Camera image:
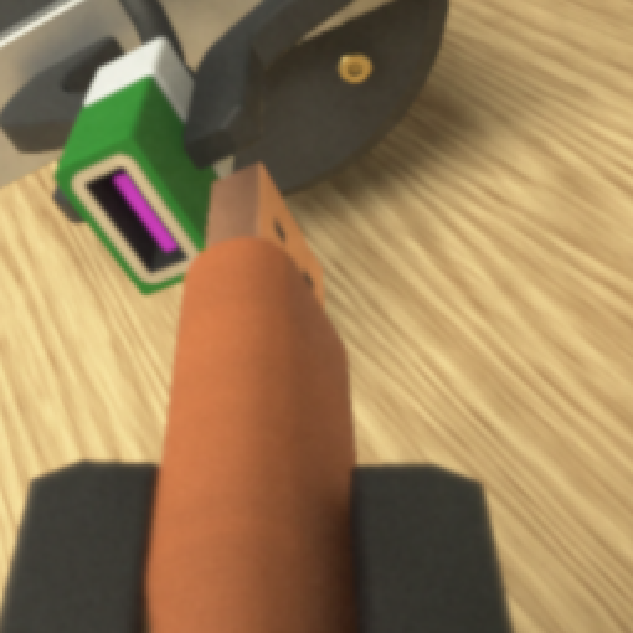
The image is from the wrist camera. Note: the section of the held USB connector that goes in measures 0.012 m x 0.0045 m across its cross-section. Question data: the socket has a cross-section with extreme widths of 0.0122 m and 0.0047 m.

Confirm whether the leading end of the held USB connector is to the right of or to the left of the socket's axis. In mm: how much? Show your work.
Tip at (268, 226), socket at (137, 221)
Gap along the axis ≈ 9.2 mm
Pushed straight in, it lands at (272, 168)
Its miss has a component of 124.5 px to the right
Scale that way ≈ 10.65 px/mm
Offset = 124.5 / 10.65 = 11.7 mm
=> 11.7 mm right
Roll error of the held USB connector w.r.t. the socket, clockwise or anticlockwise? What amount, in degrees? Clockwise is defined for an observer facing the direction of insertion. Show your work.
Across its tip, its midline runs from (244, 236) to (293, 216)
Matched to the socket, that would run from (245, 237) to (292, 216)
So it's rolled about 2° clockwise
=> 2° clockwise
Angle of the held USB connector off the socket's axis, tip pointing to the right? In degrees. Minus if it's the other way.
-2
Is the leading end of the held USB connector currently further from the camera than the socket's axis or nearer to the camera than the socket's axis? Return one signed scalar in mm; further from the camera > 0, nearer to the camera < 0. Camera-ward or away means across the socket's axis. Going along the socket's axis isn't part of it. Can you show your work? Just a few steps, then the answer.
Tip at (268, 226), socket at (137, 221)
Gap along the axis ≈ 9.2 mm
Pushed straight in, it lands at (272, 168)
Its miss has a component of 76.5 px nearer to the camera
Scale that way ≈ 8.81 px/mm
Offset = 76.5 / 8.81 = 8.7 mm
=> -8.7
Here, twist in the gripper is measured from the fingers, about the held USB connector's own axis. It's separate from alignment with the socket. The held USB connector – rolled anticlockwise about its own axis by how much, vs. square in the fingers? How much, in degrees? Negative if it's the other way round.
27
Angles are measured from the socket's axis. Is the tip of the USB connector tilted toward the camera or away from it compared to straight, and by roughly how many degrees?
Away from the camera, 2°
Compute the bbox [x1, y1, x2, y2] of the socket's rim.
[82, 164, 190, 274]
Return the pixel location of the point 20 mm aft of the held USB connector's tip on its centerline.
(267, 394)
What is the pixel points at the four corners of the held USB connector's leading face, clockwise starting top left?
(211, 181), (260, 160), (323, 269), (276, 287)
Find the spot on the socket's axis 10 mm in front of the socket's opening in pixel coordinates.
(119, 287)
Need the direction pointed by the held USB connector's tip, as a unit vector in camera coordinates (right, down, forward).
[-0.01, -0.51, 0.86]
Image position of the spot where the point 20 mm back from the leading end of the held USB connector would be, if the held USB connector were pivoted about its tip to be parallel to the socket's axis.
(257, 401)
